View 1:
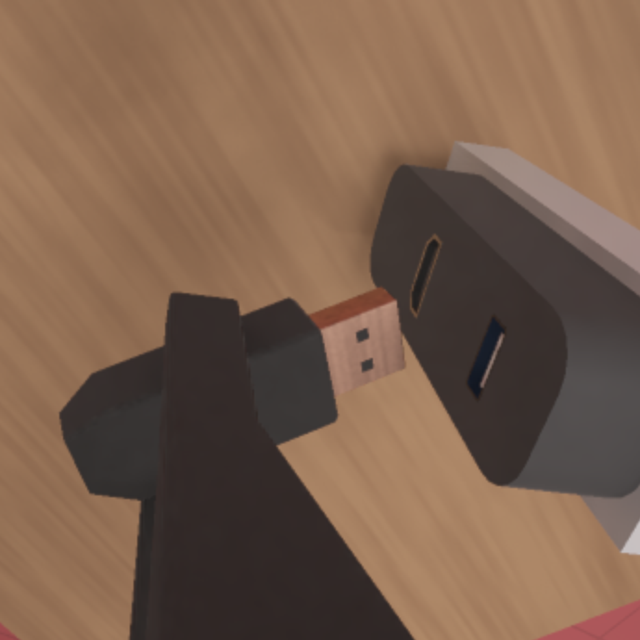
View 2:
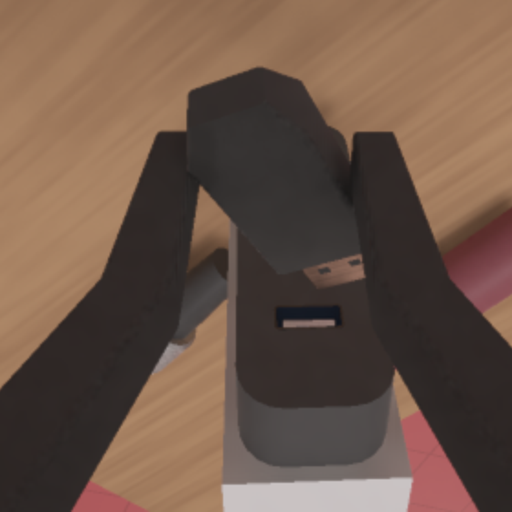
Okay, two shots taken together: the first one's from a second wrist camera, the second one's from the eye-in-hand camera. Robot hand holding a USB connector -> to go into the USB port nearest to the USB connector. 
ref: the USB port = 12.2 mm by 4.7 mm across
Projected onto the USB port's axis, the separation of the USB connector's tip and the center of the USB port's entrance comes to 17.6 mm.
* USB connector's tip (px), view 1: (394, 327)
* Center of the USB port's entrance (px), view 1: (485, 358)
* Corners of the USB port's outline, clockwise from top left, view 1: (493, 316), (505, 331), (477, 399), (466, 382)
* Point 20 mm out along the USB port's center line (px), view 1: (358, 342)
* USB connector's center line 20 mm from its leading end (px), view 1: (263, 379)
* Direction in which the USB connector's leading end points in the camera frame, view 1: [0.93, -0.36, 0.08]
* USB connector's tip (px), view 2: (349, 269)
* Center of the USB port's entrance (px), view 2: (308, 316)
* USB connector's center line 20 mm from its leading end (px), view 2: (306, 209)
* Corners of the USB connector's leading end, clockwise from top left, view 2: (314, 266), (380, 249), (385, 273), (317, 290)
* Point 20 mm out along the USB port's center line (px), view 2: (311, 237)
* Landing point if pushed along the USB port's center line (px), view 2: (343, 339)
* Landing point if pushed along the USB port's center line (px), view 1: (514, 342)
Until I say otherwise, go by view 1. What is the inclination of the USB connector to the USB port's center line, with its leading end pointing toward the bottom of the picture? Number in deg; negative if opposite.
-28
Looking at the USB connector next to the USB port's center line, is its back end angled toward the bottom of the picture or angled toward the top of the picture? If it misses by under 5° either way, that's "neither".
Down
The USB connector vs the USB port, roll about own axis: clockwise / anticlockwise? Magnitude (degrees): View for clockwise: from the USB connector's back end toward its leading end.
2° clockwise
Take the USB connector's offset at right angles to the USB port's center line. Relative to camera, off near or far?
Near
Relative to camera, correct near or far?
Far
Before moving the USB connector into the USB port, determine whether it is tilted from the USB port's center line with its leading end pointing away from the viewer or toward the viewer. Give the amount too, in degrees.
2° away
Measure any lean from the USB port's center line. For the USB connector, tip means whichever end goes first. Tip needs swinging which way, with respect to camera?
Toward the camera.
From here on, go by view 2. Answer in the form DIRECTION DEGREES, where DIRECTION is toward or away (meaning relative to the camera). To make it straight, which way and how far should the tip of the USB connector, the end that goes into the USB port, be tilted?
toward 18
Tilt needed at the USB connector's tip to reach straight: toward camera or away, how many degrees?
Toward, 18°
